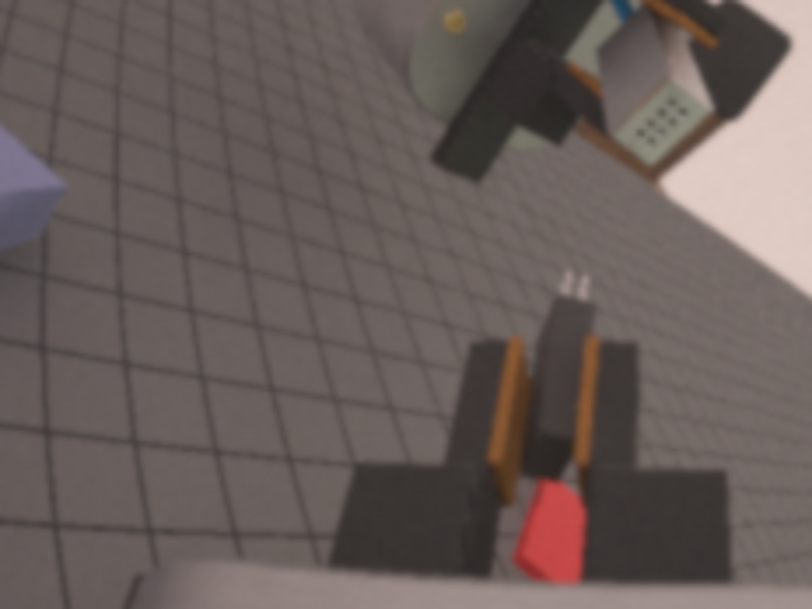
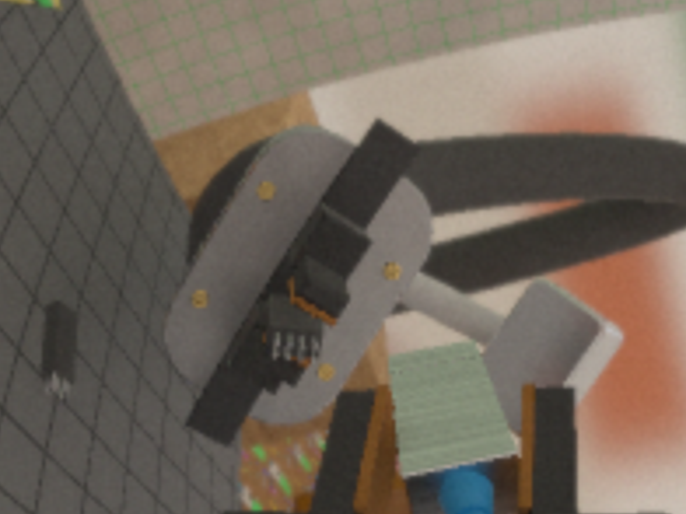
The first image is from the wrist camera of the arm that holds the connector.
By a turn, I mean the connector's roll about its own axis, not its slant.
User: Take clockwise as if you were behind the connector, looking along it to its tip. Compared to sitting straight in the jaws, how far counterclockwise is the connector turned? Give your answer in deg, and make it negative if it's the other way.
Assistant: -23
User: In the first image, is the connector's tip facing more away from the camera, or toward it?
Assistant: away
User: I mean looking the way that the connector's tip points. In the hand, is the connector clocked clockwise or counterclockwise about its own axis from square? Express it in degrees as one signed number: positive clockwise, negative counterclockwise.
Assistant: 23
